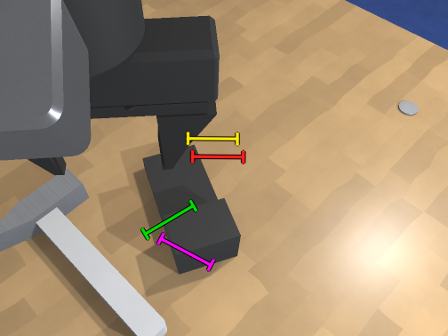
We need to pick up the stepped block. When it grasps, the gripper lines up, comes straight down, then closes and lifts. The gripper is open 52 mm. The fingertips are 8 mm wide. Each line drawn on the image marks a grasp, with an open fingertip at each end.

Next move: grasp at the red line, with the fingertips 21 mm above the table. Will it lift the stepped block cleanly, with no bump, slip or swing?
No
